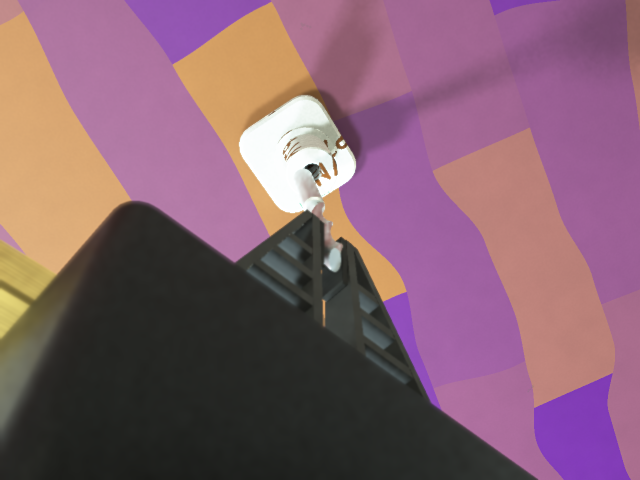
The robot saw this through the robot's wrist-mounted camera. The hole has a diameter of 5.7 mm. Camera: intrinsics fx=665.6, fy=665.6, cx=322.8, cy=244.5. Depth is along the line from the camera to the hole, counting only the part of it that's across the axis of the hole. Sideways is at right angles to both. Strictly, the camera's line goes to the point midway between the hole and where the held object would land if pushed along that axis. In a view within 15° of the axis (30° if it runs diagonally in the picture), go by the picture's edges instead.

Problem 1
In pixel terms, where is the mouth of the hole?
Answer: (312, 173)

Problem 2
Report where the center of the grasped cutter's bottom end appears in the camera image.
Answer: (302, 177)

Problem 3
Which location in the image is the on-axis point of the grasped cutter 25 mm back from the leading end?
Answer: (313, 205)

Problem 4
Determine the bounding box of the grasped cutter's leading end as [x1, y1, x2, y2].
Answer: [295, 169, 310, 184]

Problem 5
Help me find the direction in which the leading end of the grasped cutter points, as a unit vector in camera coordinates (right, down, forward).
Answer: [-0.14, -0.38, 0.91]

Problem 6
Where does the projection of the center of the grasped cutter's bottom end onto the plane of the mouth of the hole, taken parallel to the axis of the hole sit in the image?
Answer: (300, 173)

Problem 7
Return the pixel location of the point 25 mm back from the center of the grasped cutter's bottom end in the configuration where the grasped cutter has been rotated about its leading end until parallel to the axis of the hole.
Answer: (315, 207)

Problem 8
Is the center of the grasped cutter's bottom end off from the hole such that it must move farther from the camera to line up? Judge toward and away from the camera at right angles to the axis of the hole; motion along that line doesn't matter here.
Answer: Yes

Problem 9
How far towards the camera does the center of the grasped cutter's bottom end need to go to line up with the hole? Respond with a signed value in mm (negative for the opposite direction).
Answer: -1

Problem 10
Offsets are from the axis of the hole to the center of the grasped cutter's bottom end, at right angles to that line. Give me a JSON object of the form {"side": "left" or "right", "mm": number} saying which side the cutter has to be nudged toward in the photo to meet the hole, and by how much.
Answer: {"side": "right", "mm": 3}

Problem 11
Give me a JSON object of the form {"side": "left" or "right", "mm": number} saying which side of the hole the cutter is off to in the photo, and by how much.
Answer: {"side": "left", "mm": 3}

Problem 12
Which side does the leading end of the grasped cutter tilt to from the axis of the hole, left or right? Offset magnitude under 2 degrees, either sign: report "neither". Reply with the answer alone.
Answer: neither

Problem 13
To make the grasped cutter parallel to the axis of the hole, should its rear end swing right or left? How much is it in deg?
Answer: 1 degree right

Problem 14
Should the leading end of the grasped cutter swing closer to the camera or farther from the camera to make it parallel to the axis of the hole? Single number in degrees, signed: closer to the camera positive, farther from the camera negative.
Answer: 1

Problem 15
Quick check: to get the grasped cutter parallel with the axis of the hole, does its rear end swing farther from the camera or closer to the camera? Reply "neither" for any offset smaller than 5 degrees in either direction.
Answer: neither
